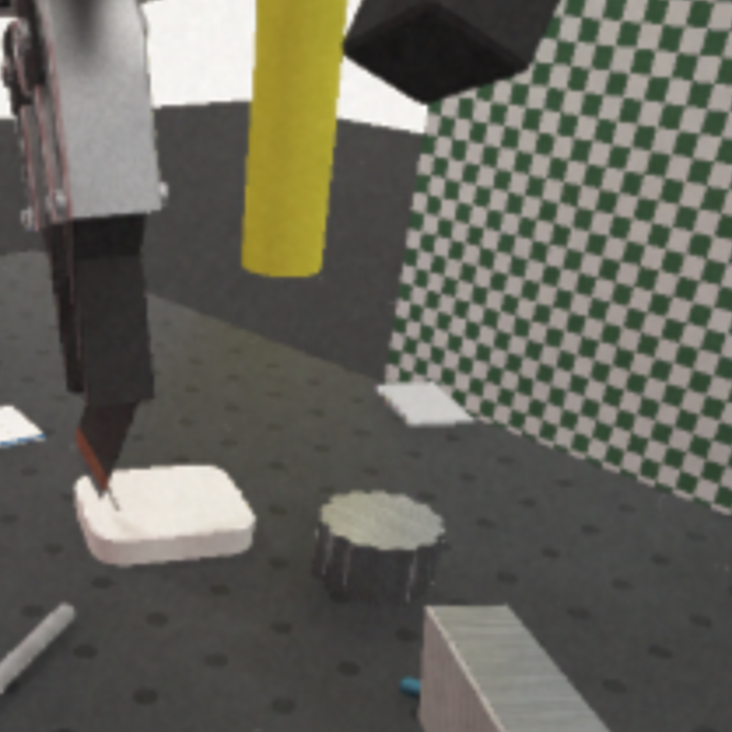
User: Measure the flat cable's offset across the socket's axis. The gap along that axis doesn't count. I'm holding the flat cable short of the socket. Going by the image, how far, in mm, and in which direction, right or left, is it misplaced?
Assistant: 6.8 mm, left

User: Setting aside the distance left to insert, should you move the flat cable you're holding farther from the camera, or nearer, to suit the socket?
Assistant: Farther

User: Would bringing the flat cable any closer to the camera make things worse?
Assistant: Yes

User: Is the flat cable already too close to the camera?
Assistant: Yes

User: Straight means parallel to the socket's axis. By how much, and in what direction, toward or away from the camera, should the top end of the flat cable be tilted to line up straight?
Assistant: 28° away from the camera

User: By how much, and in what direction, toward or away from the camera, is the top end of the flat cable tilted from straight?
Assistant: 28° toward the camera

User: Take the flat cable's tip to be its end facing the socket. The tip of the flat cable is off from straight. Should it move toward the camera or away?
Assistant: toward

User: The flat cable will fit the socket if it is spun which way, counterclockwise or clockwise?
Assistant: clockwise

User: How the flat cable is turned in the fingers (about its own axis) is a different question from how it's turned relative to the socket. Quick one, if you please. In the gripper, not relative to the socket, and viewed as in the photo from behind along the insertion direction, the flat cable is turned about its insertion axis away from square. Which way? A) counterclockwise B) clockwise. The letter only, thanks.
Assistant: A

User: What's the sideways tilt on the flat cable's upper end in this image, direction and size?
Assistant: Right, 12°

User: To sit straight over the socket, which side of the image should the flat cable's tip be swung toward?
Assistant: Right

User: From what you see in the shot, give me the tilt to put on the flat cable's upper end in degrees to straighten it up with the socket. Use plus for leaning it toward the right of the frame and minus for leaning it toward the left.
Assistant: -12°
